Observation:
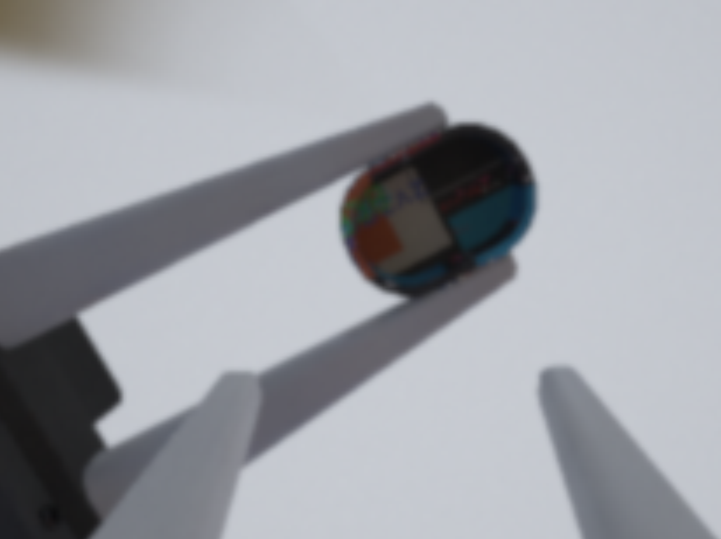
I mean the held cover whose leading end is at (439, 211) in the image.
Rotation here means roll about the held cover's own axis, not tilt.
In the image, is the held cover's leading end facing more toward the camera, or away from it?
Toward

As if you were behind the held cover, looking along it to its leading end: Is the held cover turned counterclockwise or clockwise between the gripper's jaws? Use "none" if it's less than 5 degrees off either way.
none

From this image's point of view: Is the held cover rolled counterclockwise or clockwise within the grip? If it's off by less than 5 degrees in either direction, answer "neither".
neither

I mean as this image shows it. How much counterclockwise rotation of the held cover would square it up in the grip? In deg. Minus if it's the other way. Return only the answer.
-1
